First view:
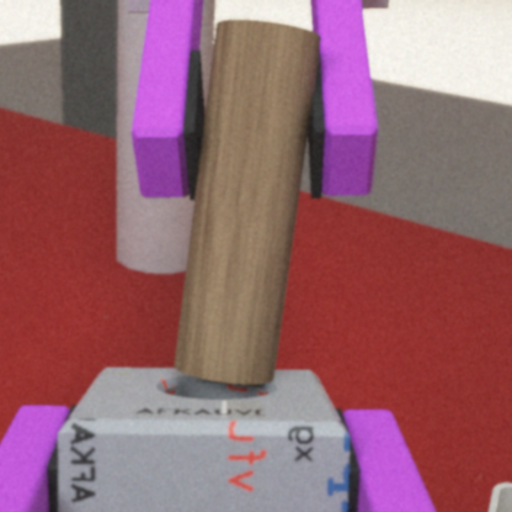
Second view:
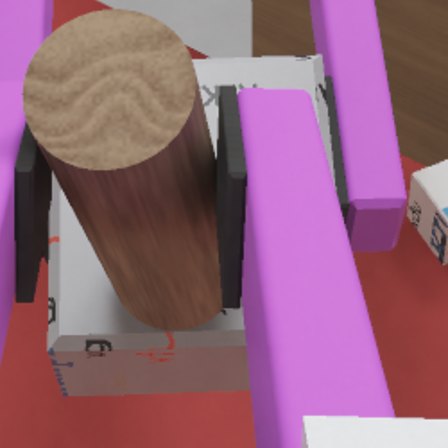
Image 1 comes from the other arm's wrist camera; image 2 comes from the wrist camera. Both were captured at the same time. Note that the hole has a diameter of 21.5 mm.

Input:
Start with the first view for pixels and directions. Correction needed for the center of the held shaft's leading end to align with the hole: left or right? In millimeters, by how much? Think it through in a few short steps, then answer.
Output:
Leading end at (224, 372), hole at (216, 386)
Gap along the axis ≈ 1.3 mm
Pushed straight in, it lands at (224, 378)
Its miss has a component of 7.5 px right
Scale that way ≈ 4.88 px/mm
Offset = 7.5 / 4.88 = 1.5 mm
Answer: left, 1.5 mm

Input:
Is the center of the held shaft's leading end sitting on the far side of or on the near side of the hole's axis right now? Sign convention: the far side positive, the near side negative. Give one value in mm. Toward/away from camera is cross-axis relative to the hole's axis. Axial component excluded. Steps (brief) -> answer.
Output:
The first view: leading end at (224, 372), hole at (216, 386)
The second view: leading end at (175, 266), hole at (182, 217)
Let g be the gap along the axis, d the offset away from the first view's camera, and s the offset to the right in the first view
s ≈ 1.5 mm
In the first view it looks 3.0 mm out along the axis: 0.98 g + 0.2 d = 3.0
In the second view it looks -7.8 mm out along the axis: 0.33 g - 0.94 d - 0.04 s = -7.8
Solving: g = 1.3 mm, d = 8.7 mm
Answer: 8.7

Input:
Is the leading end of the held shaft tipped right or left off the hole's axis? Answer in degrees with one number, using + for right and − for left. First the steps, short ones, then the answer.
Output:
Leading end at (224, 372)
50 mm back along its center line: (255, 130)
If it were straight, that would be at (228, 128)
The difference has a component of 27.7 px right
At about 4.94 px/mm, that's 27.7 / 4.94 = 5.6 mm
Its rear end leans asin(5.6 / 50) = 6° that way, so its leading end points left
Answer: -6

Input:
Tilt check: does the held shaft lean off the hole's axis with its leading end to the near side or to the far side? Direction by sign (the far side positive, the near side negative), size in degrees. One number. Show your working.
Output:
If it were straight, the held shaft would be seen about 79° from end-on
It's seen about 79° from end-on
Its rear end leans 79 - 79 = 0°
Answer: 0
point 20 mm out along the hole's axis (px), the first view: (218, 286)
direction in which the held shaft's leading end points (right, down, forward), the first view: [-0.13, 0.98, 0.14]
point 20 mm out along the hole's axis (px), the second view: (183, 174)
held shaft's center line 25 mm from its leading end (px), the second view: (156, 214)
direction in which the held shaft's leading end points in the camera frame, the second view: [0.13, 0.51, 0.85]
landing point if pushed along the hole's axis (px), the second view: (175, 268)
